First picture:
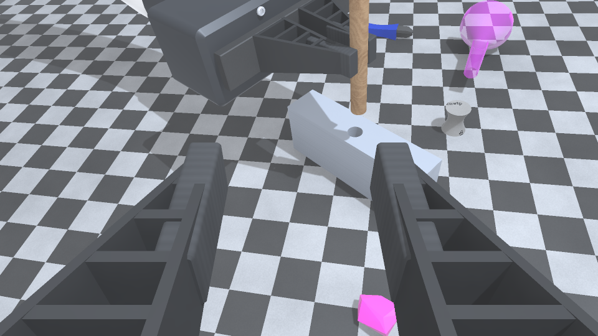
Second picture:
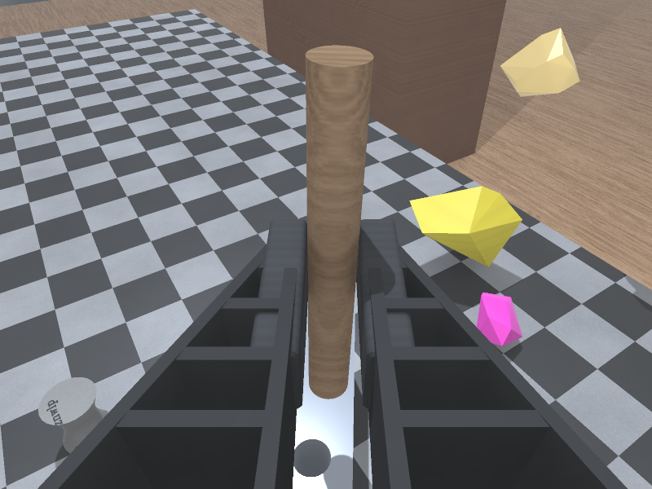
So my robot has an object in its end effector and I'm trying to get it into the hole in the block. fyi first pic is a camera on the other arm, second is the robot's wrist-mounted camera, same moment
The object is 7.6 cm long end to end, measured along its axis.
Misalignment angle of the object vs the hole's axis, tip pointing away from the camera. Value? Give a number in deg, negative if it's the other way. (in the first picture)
2
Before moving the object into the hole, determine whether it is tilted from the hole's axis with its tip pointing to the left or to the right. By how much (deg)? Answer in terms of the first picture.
0°
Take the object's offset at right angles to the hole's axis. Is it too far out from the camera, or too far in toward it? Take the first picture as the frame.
Too far in toward the camera, 7.6 mm.
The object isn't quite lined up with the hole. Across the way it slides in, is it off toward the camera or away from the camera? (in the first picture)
toward
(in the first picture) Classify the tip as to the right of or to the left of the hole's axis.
Right
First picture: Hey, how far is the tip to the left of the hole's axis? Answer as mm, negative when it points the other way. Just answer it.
-2.1
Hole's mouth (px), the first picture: (355, 131)
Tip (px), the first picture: (358, 109)
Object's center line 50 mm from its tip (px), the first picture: (358, 36)
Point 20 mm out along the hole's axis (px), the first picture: (355, 108)
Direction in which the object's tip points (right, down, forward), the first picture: [0.11, 0.64, 0.76]
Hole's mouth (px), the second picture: (311, 457)
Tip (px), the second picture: (328, 381)
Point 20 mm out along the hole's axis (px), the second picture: (308, 417)
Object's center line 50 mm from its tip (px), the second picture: (334, 209)
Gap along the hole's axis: 25.2 mm
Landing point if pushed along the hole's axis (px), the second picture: (329, 434)
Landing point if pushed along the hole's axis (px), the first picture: (358, 139)
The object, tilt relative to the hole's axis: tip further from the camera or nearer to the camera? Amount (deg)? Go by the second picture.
Nearer, 1°
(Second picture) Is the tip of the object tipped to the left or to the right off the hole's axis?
Left
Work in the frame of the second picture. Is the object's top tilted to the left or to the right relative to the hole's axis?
Right
